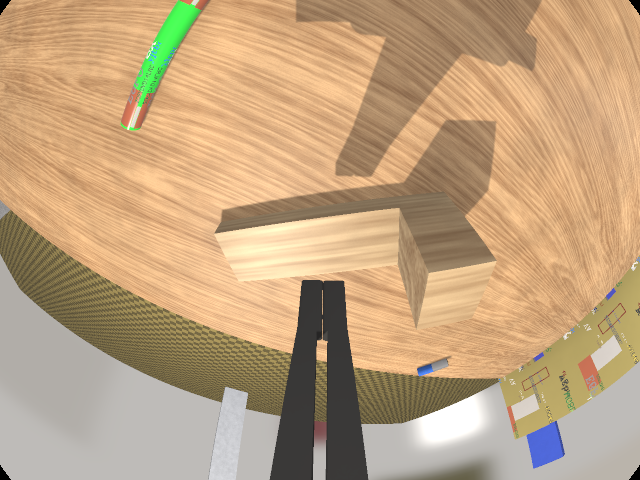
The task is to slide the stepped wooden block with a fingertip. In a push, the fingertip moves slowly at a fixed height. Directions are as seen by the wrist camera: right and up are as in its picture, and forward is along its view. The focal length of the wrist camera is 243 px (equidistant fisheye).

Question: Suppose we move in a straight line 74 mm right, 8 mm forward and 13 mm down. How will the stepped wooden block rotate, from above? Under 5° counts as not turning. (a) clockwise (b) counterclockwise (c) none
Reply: c

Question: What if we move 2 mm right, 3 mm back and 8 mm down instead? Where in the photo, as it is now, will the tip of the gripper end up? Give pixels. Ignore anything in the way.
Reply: (326, 302)

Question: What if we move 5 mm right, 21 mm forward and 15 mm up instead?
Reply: (330, 254)
